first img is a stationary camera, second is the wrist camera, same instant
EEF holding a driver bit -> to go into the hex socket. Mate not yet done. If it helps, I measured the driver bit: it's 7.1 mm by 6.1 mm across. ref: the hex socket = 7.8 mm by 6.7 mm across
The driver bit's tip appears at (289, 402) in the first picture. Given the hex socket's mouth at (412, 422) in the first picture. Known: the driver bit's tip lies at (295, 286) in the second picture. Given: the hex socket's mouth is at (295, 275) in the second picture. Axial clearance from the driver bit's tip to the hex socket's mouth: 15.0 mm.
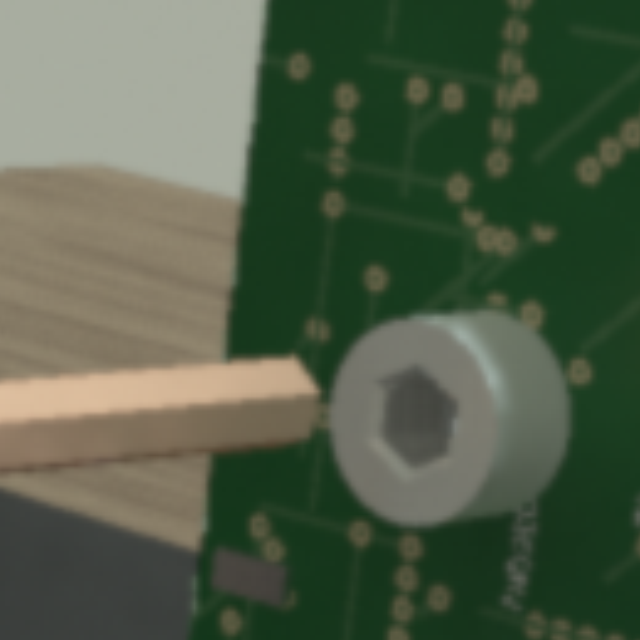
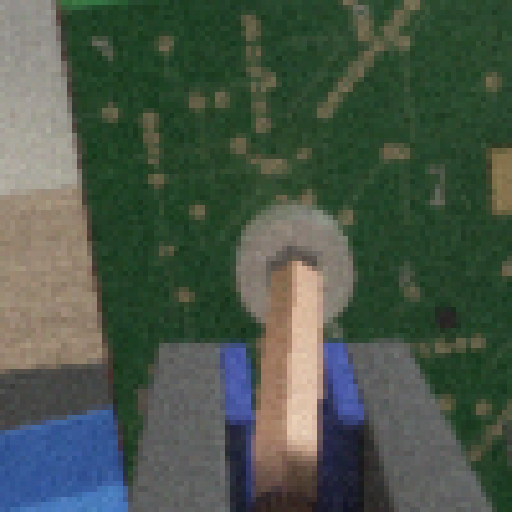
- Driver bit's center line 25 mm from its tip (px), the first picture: (54, 423)
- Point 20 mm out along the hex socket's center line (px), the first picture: (250, 444)
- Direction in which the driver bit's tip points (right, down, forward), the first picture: [0.76, -0.13, 0.63]
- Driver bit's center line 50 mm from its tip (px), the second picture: (288, 422)
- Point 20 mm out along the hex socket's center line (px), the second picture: (305, 317)
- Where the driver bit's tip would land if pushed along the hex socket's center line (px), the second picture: (289, 257)
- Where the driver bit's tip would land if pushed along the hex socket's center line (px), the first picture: (410, 386)
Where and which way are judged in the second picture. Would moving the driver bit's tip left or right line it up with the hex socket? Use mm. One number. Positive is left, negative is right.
0
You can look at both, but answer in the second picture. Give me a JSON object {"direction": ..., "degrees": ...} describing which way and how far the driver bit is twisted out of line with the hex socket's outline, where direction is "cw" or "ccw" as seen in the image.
{"direction": "cw", "degrees": 6}
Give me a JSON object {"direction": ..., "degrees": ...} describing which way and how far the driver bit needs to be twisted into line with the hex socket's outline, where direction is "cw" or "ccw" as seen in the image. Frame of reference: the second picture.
{"direction": "ccw", "degrees": 6}
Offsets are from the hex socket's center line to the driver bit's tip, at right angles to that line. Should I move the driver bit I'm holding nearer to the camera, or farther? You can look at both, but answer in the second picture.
I should move it farther.
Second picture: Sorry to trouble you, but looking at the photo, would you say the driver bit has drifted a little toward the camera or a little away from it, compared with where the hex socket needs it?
toward
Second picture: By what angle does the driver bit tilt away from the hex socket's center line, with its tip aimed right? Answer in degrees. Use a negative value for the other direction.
+4
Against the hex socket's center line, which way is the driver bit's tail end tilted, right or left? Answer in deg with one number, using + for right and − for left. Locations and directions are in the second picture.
-4
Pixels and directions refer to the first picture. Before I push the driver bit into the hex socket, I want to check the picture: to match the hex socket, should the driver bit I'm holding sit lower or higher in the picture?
lower
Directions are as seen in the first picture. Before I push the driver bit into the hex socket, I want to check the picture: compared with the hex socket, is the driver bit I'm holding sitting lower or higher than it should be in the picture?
higher
